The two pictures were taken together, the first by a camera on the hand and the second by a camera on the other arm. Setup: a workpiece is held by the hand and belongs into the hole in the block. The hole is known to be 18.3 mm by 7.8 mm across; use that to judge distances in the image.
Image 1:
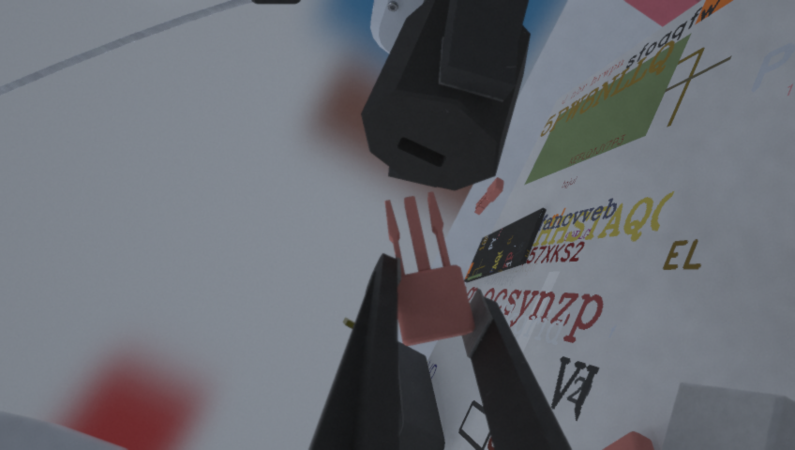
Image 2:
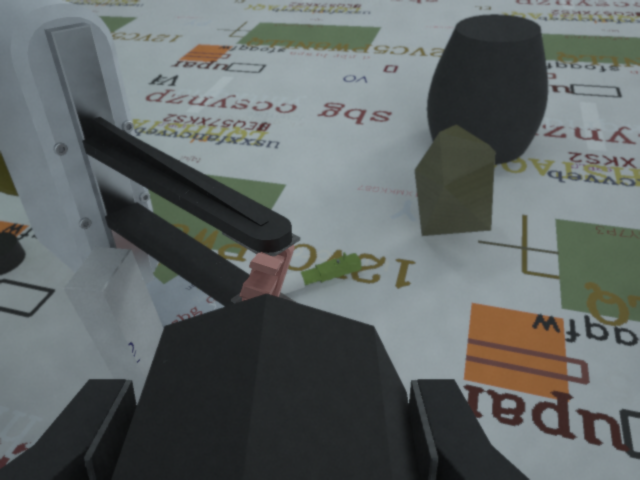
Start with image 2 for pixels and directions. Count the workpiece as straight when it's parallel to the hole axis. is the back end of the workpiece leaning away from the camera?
yes
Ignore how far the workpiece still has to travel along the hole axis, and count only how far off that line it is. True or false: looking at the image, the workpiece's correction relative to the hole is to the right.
True
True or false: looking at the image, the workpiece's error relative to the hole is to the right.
False
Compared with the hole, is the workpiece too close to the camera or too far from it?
Too far
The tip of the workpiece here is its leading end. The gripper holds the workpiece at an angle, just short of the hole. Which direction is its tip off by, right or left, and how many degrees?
Left, 4 degrees
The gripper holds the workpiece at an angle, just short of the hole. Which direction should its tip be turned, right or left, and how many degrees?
Right, 4 degrees
